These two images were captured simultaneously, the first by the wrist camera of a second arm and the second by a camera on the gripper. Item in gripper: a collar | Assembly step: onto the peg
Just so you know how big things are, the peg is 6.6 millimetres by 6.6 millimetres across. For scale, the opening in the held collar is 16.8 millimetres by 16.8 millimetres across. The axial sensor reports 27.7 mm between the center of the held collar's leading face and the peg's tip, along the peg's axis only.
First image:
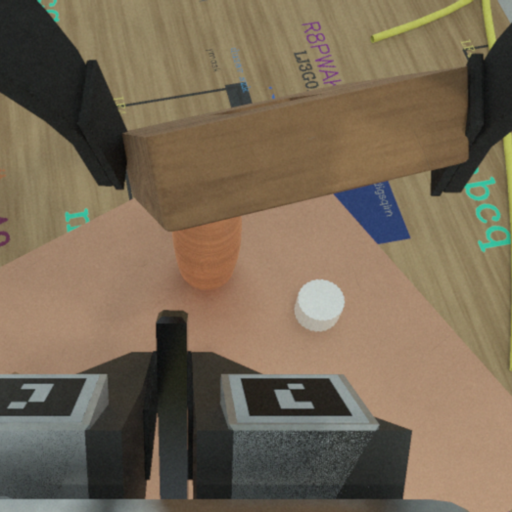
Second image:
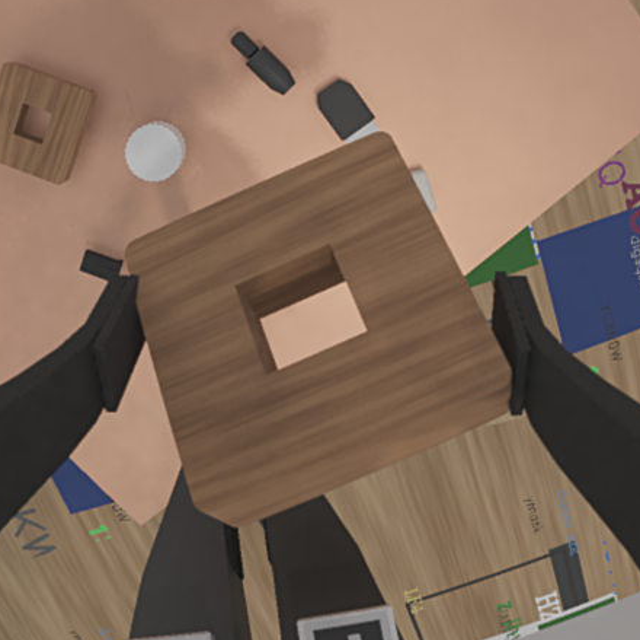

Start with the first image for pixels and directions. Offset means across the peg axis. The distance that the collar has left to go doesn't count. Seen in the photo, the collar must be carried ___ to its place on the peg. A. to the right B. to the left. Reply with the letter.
B
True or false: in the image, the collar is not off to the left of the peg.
True
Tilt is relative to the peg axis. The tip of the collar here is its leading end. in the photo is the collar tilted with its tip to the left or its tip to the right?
right
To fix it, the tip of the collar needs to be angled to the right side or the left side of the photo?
It needs to be angled to the left side.
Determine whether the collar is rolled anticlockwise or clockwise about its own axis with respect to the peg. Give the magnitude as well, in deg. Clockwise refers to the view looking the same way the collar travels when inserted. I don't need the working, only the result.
anticlockwise, 14 degrees
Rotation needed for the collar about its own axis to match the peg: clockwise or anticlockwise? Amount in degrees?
clockwise, 14 degrees
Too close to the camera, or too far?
Too close.
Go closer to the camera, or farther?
Farther.
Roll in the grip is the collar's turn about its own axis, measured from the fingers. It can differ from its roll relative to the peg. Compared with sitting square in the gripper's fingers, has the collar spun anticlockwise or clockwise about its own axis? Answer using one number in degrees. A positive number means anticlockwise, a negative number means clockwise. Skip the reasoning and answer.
21
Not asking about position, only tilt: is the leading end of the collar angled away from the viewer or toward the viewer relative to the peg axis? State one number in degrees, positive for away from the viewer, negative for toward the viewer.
1
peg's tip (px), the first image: [172, 313]
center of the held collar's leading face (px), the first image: [272, 181]
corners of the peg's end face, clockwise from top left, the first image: [163, 309], [182, 310], [181, 316], [161, 316]
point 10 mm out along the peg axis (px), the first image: [171, 268]
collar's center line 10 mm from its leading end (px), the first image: [265, 127]
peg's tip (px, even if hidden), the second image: [227, 401]
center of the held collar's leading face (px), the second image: [319, 340]
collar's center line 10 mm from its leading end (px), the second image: [304, 317]
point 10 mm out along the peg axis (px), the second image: [220, 383]
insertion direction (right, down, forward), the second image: [0.00, 0.51, 0.86]
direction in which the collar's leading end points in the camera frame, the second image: [0.19, 0.46, 0.87]
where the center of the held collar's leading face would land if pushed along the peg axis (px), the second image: [326, 397]
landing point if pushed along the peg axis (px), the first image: [265, 316]
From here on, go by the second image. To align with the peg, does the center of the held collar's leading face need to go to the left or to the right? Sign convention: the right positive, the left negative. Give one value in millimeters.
-19.5
